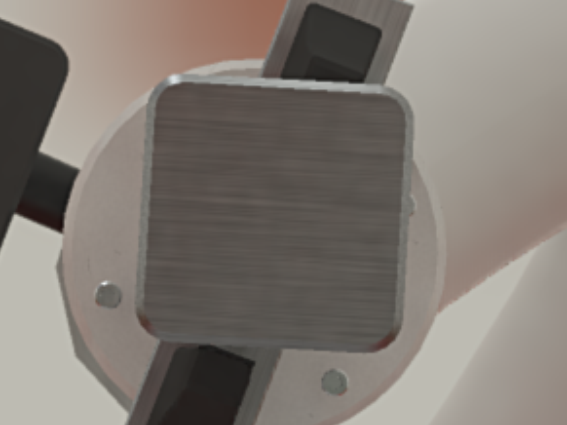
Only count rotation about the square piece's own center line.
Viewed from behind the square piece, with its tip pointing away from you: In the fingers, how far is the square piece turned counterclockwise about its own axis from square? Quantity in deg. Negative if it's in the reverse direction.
-18
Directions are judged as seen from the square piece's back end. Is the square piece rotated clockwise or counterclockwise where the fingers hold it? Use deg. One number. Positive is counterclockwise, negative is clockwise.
-18
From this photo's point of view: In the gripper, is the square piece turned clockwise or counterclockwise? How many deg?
Counterclockwise, 18°
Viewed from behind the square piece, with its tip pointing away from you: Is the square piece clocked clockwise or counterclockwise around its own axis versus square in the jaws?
Clockwise
